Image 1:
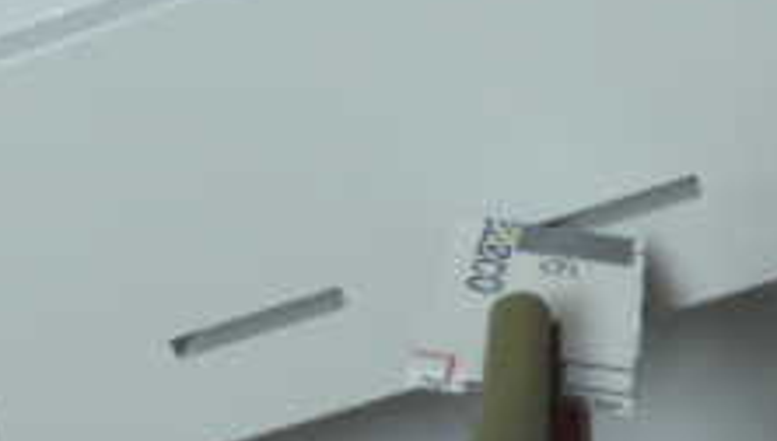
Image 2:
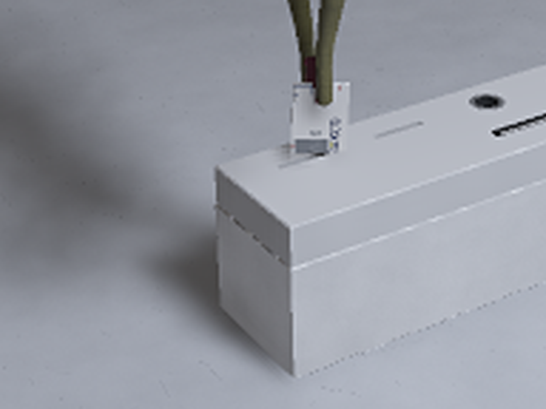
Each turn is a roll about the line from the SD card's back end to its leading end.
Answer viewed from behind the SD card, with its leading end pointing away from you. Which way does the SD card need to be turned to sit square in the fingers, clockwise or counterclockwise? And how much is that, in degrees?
Counterclockwise, 26 degrees
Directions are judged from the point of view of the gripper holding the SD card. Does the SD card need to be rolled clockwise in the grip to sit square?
No
